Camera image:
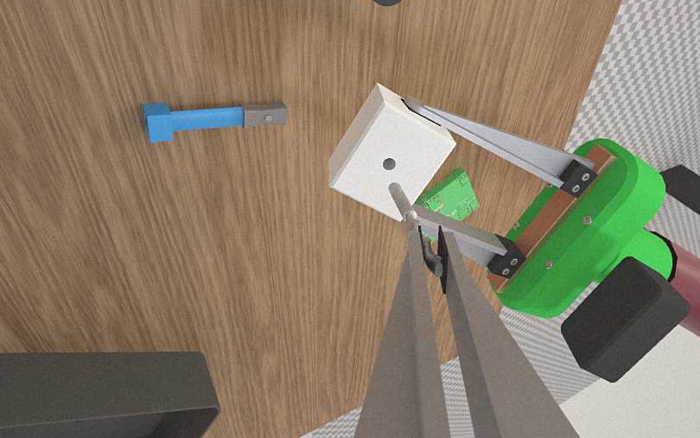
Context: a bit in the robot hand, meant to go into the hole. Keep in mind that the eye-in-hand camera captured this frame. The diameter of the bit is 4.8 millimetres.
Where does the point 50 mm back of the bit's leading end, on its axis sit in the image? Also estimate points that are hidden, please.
(426, 247)
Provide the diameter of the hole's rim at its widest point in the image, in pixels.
13 px
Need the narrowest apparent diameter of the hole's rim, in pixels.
12 px
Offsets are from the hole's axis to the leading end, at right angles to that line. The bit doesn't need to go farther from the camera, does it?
Yes, it does.
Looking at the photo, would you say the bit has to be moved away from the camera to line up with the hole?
Yes
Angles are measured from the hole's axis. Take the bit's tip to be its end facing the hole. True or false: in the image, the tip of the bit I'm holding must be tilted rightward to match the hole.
True
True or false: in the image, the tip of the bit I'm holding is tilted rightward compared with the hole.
False
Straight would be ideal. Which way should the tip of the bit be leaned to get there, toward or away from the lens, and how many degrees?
Toward the lens, 5°
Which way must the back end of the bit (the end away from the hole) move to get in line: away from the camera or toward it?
Away from the camera
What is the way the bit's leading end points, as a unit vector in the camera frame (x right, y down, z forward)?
[-0.19, -0.37, 0.91]
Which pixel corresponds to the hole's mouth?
(389, 164)
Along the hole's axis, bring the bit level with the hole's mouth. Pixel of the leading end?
(386, 162)
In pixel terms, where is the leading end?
(394, 187)
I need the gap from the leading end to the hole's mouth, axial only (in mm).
23.9 mm
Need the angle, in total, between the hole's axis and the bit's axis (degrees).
7°
